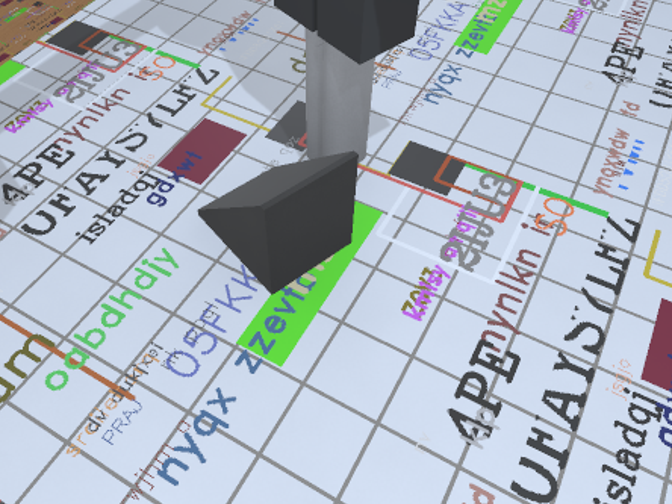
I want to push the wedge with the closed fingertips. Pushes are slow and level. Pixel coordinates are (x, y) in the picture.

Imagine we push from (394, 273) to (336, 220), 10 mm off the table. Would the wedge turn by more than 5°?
Yes
